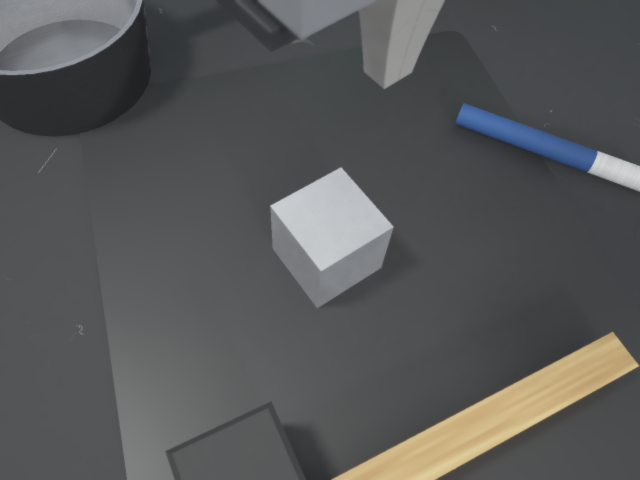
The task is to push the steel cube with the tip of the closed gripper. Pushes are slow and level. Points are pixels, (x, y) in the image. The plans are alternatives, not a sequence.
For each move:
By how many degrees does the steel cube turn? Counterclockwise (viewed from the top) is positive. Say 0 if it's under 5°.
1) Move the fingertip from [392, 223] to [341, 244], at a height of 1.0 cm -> 0
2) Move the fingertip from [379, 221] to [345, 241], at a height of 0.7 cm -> 0
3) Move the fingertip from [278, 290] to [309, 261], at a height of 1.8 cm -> 0
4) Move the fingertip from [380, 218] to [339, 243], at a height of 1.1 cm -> 0
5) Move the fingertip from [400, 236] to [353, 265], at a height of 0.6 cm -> -22
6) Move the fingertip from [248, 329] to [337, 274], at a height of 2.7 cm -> 26
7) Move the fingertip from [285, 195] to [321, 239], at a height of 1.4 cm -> 0
